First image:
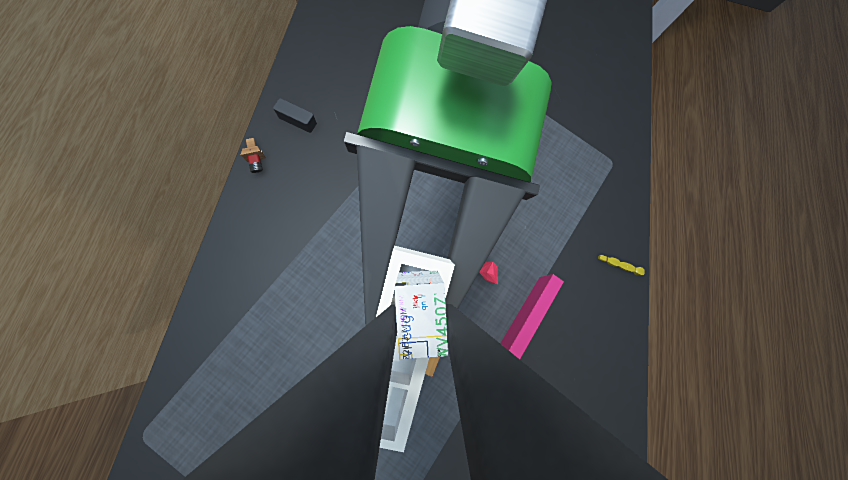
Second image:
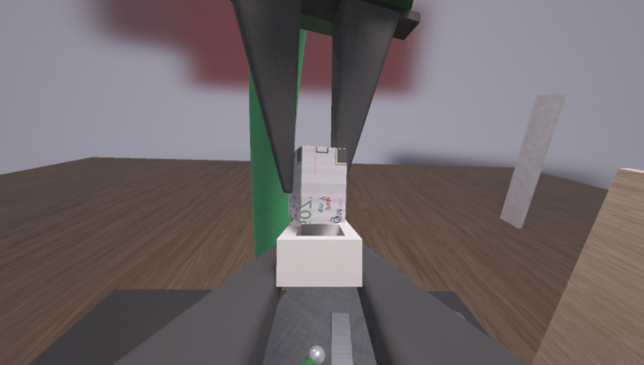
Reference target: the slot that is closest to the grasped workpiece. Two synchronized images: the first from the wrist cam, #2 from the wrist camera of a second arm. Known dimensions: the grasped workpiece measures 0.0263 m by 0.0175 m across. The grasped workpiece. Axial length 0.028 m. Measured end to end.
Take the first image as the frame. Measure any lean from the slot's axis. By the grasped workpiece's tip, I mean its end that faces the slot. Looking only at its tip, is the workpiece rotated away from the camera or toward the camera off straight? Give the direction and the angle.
Away from the camera, 2°
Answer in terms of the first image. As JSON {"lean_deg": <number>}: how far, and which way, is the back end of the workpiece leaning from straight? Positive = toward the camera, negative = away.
{"lean_deg": 2}
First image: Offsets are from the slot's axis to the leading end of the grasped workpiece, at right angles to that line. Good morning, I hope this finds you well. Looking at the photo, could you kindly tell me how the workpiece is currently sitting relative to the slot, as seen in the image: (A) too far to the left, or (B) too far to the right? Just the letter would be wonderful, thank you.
B
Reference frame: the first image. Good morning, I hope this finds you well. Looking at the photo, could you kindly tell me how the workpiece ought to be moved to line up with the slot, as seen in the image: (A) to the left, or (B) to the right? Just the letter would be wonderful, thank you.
A
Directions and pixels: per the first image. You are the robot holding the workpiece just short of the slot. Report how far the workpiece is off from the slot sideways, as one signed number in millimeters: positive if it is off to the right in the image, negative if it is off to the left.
+2.7 mm
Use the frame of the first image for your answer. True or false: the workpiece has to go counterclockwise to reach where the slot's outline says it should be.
False.
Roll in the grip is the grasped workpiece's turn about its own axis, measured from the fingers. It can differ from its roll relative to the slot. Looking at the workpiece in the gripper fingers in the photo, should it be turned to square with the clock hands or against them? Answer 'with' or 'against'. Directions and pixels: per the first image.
with
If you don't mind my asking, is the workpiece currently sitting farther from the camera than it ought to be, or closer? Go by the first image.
farther
